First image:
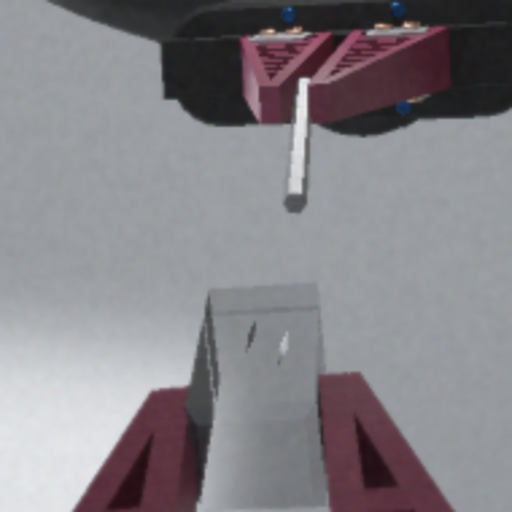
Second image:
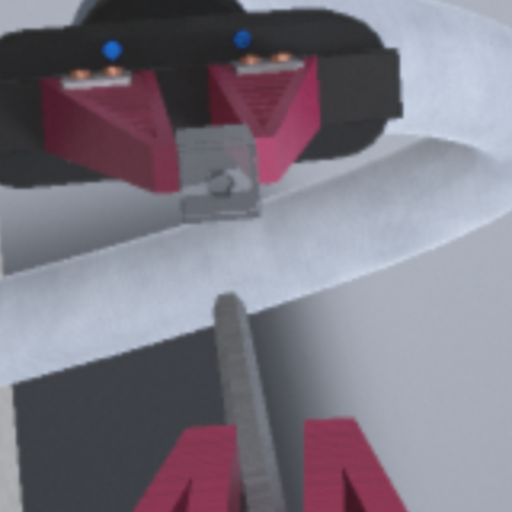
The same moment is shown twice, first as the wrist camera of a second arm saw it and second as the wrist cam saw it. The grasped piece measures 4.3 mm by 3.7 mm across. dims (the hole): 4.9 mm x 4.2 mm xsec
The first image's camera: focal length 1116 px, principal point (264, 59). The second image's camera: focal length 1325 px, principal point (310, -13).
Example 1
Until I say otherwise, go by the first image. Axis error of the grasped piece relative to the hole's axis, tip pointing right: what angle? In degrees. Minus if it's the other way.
-0.5
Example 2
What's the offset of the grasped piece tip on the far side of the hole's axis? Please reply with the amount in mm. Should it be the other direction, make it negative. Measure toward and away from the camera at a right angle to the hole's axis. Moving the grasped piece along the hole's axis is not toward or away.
5.8
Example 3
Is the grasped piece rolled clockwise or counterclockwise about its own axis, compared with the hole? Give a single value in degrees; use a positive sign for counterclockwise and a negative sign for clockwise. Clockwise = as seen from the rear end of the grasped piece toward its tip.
7.5
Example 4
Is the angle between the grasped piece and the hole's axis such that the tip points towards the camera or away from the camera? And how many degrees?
Towards, 2.9°
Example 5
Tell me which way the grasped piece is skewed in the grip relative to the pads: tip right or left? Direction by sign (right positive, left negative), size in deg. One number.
6.8
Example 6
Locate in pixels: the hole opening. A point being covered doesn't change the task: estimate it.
(268, 329)
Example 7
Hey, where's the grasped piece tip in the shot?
(294, 203)
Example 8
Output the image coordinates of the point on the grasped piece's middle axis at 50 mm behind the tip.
(301, 122)
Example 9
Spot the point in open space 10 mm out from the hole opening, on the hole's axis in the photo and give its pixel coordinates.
(271, 292)
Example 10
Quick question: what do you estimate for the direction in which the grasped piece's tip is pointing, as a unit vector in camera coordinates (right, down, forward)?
[-0.06, 0.23, -0.97]
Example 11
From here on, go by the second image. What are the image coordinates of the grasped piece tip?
(228, 306)
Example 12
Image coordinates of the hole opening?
(219, 184)
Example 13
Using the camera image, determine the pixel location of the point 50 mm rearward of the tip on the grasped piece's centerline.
(256, 478)
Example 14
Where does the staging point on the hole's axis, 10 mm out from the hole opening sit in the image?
(222, 196)
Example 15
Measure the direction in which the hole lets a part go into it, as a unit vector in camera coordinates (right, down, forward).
[-0.11, -0.04, 0.99]
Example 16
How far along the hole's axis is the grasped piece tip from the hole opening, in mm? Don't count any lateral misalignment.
53.3 mm
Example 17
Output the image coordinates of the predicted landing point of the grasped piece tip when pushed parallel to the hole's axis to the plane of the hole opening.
(213, 221)
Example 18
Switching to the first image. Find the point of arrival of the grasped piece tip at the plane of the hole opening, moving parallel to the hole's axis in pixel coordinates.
(284, 372)
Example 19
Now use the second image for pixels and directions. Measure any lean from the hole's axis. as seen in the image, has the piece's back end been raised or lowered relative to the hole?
it's been lowered.
